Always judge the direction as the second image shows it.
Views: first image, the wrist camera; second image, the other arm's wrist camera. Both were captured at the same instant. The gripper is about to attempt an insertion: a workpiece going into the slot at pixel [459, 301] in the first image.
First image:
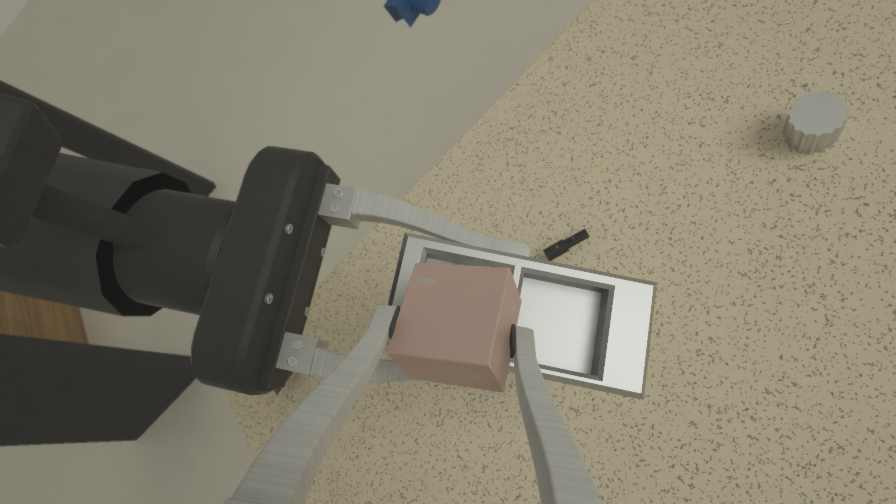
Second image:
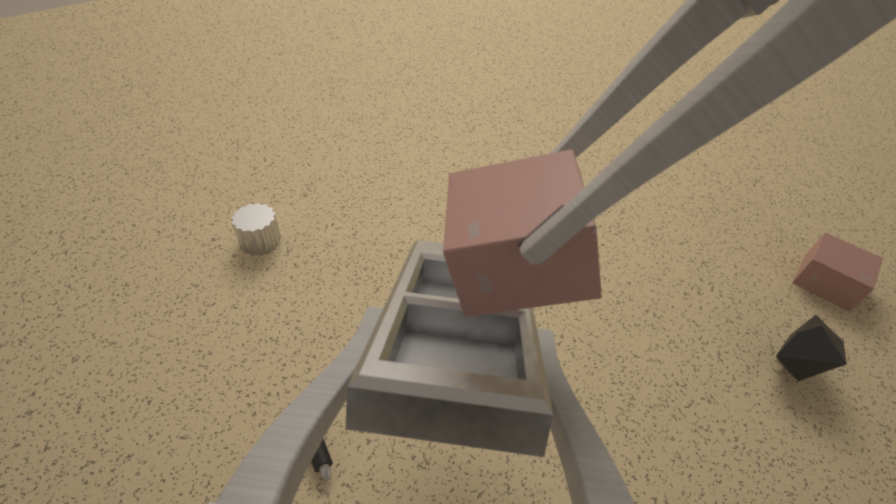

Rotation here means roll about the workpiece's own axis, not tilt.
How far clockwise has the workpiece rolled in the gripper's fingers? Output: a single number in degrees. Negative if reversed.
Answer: 6
